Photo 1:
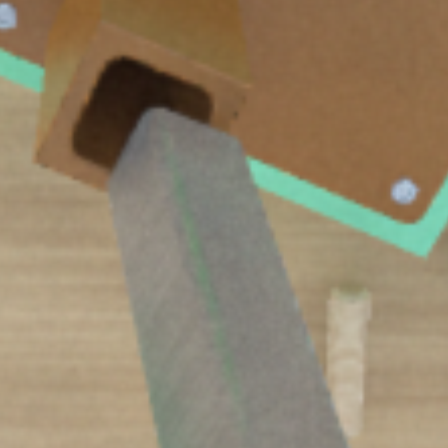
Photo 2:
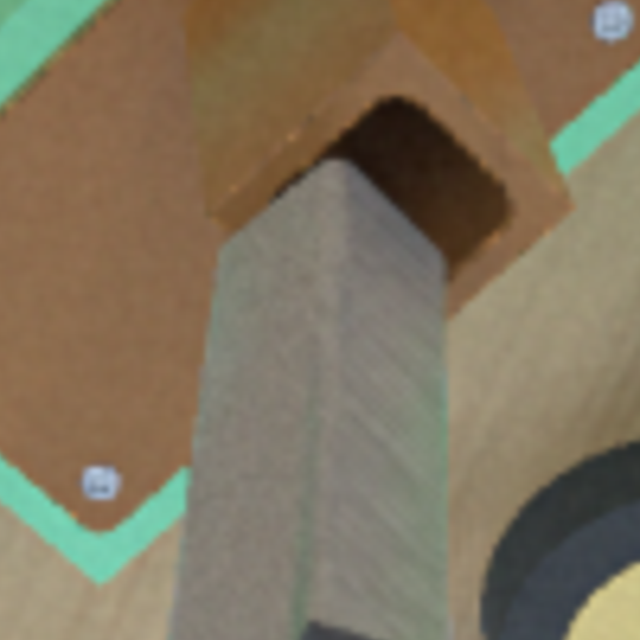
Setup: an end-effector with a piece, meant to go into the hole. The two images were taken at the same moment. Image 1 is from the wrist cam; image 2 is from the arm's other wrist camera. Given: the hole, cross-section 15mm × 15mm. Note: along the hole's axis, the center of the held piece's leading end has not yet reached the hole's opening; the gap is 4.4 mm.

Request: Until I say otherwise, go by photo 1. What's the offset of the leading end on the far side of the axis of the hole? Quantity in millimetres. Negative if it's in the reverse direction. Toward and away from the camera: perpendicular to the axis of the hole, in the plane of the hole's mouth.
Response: 4.1

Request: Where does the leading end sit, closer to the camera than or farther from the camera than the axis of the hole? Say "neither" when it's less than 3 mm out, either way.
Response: Farther

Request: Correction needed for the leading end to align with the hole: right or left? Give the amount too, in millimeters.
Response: Left, 3.9 mm

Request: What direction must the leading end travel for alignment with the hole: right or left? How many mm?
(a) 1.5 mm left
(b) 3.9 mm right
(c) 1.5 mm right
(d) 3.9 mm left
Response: d

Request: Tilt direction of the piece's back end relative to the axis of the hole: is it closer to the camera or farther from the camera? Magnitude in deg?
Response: Farther, 5 degrees

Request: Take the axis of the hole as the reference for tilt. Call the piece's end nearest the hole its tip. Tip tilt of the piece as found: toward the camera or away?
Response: As found, the tip is tilted 5° toward the camera.

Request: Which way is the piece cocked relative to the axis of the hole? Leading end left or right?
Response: Left
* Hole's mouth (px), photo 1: (141, 125)
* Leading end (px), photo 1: (174, 168)
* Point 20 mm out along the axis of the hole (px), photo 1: (142, 189)
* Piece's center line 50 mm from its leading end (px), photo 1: (236, 390)
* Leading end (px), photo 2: (330, 263)
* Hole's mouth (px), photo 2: (391, 212)
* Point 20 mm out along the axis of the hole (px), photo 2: (418, 314)
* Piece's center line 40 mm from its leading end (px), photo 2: (314, 535)
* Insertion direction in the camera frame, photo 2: [0.00, -0.51, 0.86]
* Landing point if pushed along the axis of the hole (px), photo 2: (326, 241)
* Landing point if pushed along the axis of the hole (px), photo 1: (173, 154)

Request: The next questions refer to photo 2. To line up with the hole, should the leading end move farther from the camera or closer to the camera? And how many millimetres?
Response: Closer, 1.1 mm

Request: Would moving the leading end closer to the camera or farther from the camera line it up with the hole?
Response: Closer

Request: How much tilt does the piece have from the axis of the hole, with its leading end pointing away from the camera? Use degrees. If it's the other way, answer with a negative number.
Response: -3
